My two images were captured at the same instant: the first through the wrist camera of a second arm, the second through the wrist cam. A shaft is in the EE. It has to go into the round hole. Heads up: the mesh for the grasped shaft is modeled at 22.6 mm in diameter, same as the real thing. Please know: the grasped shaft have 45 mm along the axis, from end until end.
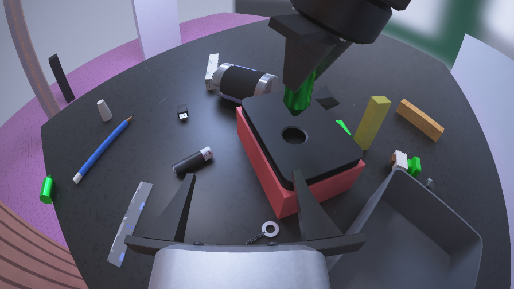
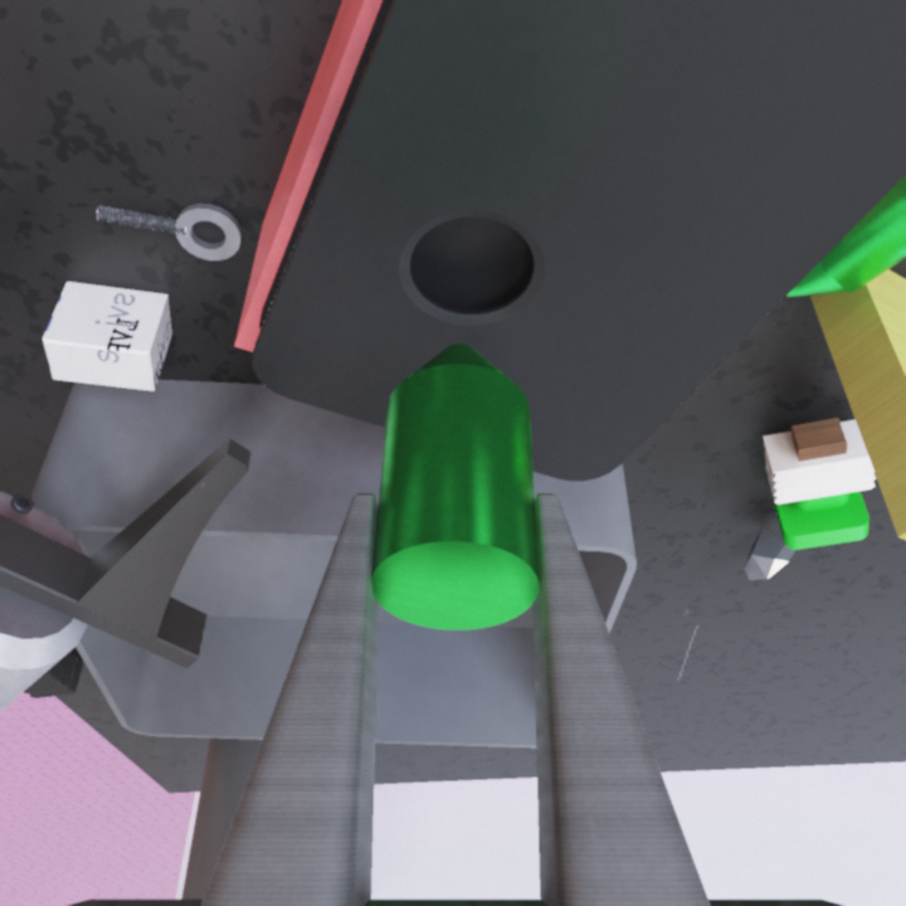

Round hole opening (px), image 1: [294, 135]
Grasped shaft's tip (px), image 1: [294, 114]
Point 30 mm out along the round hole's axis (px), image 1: [299, 109]
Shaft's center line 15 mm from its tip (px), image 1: [296, 100]
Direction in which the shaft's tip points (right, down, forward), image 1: [0.00, 0.70, 0.71]
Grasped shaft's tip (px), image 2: [459, 355]
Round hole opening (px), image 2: [472, 271]
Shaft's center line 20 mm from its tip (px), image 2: [457, 446]
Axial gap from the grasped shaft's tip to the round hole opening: 24.6 mm
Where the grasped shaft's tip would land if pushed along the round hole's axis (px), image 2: [460, 261]
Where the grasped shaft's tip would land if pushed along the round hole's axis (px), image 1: [290, 134]

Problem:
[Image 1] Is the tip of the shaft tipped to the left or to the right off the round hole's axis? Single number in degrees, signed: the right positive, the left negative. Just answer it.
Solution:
1
